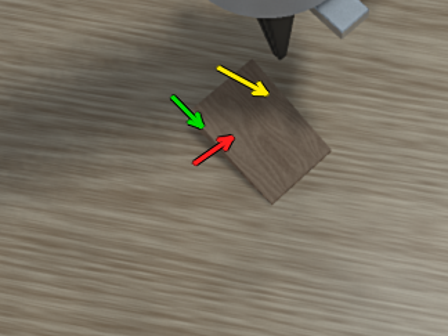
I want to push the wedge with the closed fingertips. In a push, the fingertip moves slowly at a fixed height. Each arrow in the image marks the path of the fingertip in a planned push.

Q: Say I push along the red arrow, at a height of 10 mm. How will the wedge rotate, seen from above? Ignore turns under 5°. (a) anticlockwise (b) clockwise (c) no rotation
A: c
